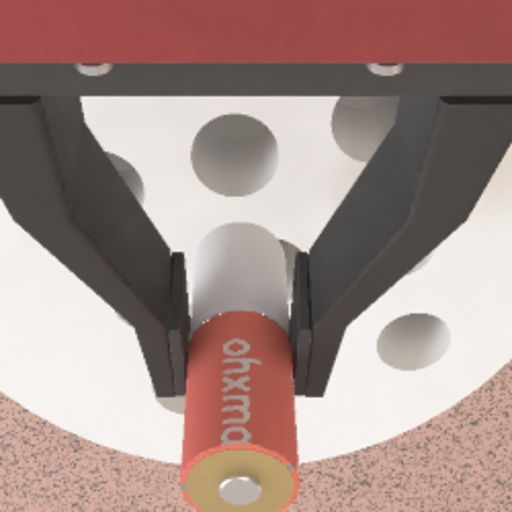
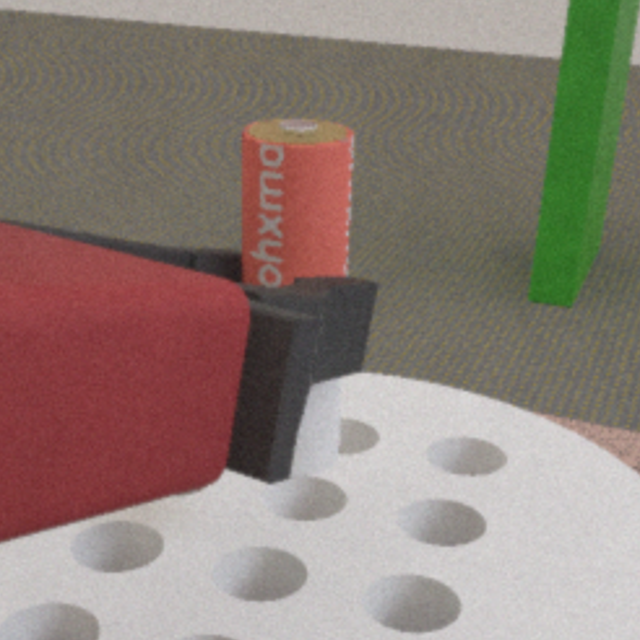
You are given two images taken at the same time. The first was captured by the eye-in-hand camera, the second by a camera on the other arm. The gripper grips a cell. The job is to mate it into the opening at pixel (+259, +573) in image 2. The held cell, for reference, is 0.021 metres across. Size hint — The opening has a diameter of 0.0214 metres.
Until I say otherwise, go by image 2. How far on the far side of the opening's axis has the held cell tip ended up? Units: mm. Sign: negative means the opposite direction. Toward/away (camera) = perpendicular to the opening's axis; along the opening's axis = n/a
12
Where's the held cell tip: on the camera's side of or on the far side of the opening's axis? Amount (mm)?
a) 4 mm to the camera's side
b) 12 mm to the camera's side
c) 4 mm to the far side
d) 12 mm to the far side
d
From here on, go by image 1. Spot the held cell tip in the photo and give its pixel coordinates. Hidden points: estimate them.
(240, 260)
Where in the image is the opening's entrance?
(235, 156)
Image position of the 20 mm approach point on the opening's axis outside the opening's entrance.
(234, 199)
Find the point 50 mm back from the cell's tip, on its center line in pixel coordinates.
(240, 408)
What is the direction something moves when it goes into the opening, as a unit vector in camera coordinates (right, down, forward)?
[0.00, -0.71, 0.71]
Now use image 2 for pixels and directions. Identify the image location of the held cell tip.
(290, 454)
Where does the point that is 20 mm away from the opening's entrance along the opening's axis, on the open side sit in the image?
(260, 496)
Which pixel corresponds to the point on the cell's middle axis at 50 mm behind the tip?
(295, 234)
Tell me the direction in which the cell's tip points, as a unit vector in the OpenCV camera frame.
[-0.02, 0.85, 0.53]
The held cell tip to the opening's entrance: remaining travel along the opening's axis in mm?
23 mm
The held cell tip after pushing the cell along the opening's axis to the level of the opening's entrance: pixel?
(288, 543)
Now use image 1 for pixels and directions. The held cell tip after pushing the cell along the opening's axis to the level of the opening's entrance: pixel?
(240, 208)
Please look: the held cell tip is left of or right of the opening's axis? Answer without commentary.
Right
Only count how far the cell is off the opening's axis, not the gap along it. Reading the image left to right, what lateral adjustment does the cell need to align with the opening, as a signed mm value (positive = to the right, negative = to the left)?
-1 mm
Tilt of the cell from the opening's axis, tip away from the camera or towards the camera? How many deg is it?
0°
